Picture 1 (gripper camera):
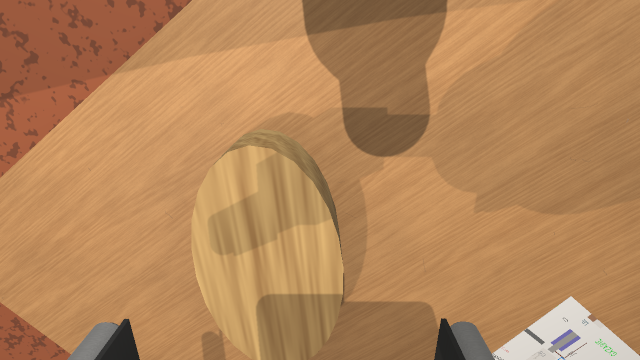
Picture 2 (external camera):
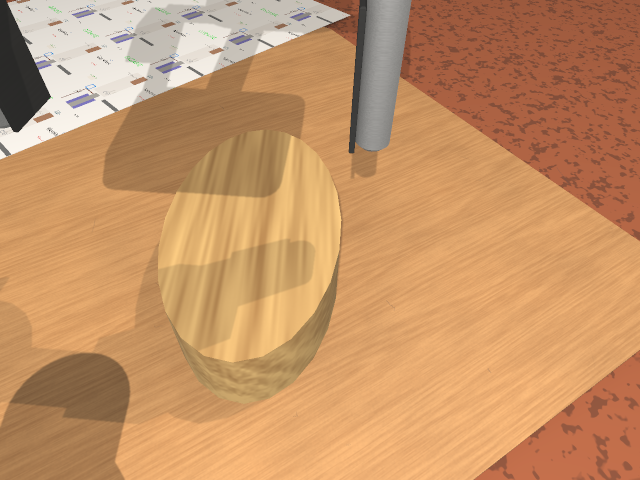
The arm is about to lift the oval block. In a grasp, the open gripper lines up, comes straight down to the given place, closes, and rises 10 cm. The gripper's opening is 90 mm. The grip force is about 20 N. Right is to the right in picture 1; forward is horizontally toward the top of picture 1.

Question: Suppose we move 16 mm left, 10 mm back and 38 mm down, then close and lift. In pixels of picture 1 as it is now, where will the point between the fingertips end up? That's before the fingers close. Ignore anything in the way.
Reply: (257, 286)

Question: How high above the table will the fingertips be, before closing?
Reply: 37 mm

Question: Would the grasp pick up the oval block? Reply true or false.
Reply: false

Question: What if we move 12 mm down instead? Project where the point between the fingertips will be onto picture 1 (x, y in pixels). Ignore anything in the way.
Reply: (288, 312)
